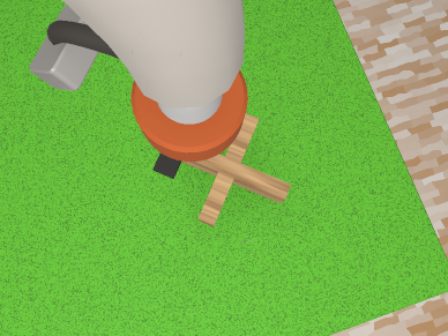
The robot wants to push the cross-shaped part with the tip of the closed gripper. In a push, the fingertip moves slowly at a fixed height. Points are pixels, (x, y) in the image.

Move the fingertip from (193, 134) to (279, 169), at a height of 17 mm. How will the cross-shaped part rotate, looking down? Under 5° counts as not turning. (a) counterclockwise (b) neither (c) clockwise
c
